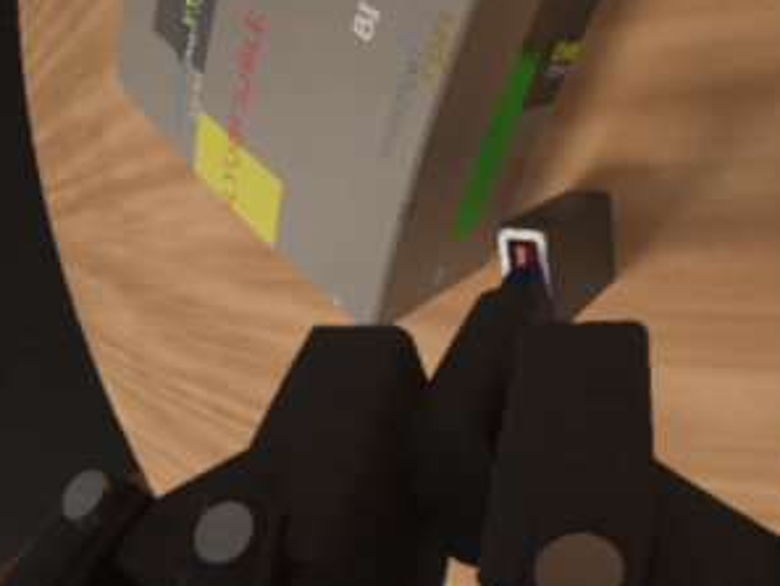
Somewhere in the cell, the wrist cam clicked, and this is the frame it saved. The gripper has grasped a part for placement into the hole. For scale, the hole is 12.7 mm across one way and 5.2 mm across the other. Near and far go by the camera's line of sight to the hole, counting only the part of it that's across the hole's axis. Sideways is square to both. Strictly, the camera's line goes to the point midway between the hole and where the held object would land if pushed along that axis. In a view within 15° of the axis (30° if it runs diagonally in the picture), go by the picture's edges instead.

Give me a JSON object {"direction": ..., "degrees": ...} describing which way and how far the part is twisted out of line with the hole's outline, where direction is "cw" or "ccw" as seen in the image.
{"direction": "ccw", "degrees": 8}
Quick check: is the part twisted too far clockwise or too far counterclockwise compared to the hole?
counterclockwise
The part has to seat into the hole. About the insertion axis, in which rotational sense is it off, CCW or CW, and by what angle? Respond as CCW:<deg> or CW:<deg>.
CCW:8
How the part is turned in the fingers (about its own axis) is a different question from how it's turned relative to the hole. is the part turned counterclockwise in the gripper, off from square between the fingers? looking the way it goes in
yes
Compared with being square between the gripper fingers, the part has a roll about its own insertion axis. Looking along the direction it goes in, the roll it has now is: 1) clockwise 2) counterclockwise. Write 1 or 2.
2
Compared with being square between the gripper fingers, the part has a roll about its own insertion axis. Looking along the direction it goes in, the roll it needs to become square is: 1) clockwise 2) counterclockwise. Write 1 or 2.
1
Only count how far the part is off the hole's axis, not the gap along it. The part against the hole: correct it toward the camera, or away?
away
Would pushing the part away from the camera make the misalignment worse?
No
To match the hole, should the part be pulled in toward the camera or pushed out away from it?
Pushed out
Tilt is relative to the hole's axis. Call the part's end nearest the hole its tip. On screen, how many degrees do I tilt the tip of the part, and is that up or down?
13°, down
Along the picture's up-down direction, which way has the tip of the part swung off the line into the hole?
Upward
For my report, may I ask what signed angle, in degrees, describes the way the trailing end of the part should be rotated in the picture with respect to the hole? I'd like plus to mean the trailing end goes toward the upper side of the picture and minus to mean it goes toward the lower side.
+13°
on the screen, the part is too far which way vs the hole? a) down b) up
a
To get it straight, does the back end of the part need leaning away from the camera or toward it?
Away from the camera
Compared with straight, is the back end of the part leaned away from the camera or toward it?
Toward the camera
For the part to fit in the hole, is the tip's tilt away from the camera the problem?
Yes
